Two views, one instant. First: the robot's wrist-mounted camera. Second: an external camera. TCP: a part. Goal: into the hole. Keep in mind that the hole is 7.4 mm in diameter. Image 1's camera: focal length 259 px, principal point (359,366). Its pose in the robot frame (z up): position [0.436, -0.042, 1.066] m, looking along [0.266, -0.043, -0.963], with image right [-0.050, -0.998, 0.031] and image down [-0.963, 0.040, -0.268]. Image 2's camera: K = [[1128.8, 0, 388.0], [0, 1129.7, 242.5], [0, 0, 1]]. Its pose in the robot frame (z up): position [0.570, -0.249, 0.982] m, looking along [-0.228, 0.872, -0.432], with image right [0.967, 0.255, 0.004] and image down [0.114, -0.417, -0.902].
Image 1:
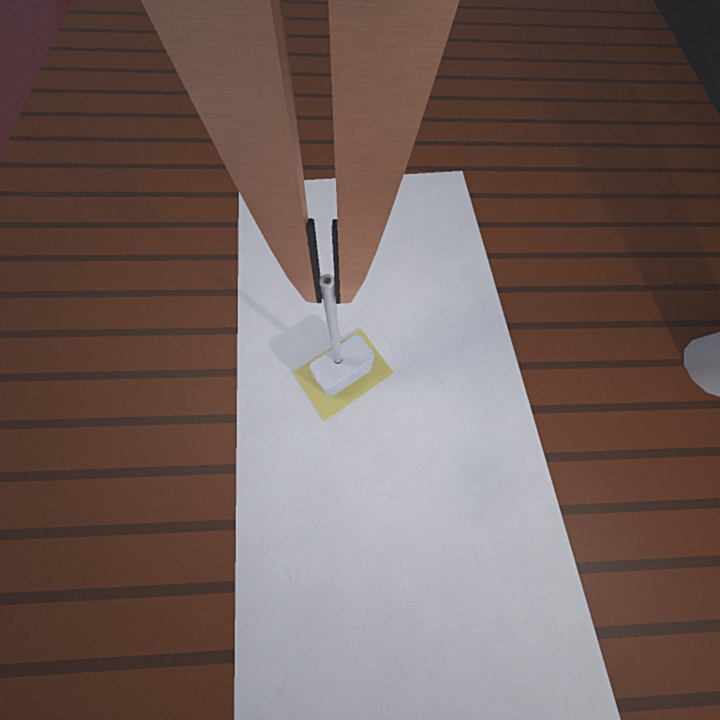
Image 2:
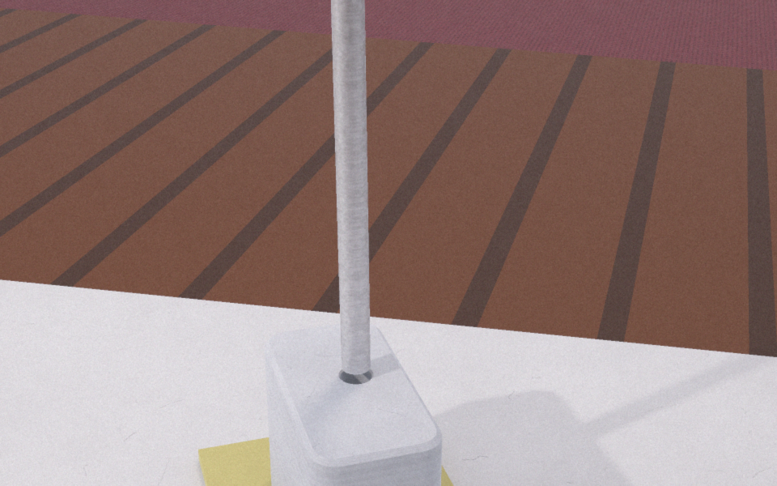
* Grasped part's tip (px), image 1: (337,359)
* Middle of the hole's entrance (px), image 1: (337,359)
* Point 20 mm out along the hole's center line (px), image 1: (336,352)
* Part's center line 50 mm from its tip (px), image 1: (334,339)
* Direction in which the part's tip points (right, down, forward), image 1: [-0.04, 0.26, 0.96]
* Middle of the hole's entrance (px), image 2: (356,374)
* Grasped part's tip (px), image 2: (356,366)
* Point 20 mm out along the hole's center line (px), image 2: (355,299)
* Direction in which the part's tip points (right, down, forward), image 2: [0.01, 0.90, 0.44]
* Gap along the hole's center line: 2 mm
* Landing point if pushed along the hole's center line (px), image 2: (356,374)
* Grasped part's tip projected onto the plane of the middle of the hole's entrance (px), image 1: (337,359)
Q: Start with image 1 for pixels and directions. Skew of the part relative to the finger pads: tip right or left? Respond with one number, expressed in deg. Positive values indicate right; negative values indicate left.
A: -0.5
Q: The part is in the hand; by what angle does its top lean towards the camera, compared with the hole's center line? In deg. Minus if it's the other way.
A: 0.6
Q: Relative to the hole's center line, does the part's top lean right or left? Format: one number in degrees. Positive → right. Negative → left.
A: 0.4
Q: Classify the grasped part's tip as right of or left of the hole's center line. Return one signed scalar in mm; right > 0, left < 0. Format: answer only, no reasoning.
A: 0
